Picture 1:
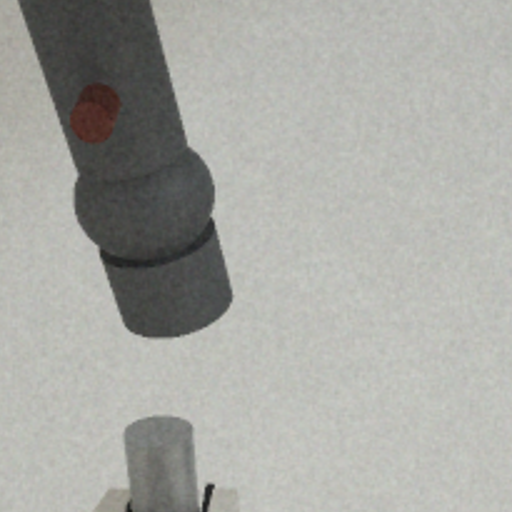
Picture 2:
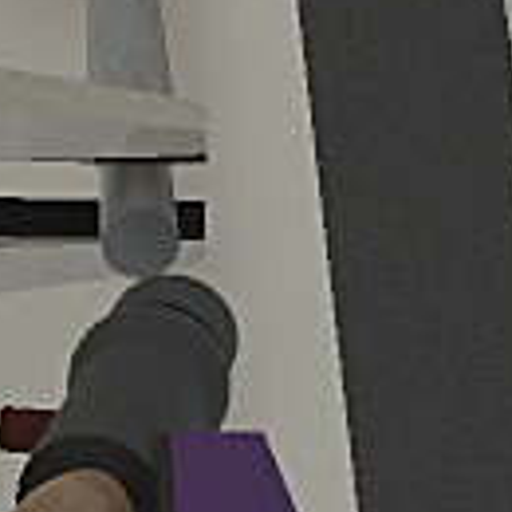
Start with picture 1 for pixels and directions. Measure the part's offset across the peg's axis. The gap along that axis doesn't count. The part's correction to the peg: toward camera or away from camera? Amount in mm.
Toward camera, 2.7 mm.
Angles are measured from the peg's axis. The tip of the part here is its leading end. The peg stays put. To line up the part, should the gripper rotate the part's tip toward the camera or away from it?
Rotate the tip 10° toward the camera.
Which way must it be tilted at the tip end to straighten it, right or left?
left
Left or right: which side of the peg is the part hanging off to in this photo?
right
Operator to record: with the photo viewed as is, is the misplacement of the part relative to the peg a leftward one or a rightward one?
Rightward
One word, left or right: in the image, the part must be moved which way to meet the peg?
left
